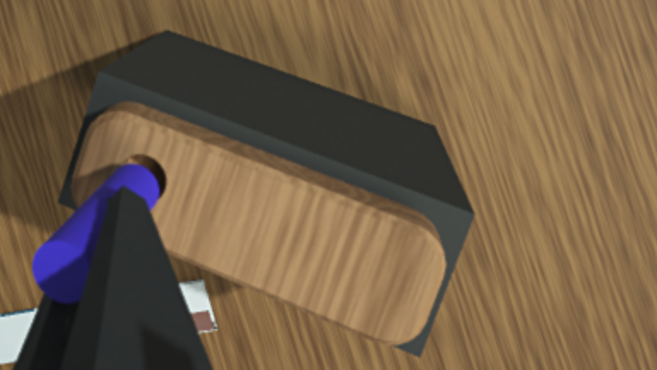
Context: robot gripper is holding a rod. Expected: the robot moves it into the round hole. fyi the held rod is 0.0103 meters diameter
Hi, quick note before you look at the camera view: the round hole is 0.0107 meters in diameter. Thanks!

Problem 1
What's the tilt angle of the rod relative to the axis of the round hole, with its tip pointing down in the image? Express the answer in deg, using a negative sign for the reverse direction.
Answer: -4
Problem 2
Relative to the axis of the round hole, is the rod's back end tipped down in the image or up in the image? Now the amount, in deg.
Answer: down, 4°
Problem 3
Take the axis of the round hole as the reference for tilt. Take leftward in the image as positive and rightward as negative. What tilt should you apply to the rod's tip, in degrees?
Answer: 5°
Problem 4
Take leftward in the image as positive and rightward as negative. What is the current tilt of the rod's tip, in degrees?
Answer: -5°
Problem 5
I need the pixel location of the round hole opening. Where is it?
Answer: (141, 179)
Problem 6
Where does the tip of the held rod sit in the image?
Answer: (134, 188)
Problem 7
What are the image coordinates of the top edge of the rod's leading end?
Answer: (133, 163)
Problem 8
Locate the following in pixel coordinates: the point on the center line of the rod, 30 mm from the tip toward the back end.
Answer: (80, 250)
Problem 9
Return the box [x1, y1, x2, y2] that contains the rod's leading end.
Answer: [109, 163, 158, 213]
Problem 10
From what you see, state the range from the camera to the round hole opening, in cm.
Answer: 19.0 cm
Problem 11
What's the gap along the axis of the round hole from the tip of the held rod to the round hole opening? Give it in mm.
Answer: 7 mm
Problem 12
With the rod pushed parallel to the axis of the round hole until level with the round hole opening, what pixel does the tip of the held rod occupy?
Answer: (141, 179)
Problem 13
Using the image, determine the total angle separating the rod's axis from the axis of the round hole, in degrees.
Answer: 6°
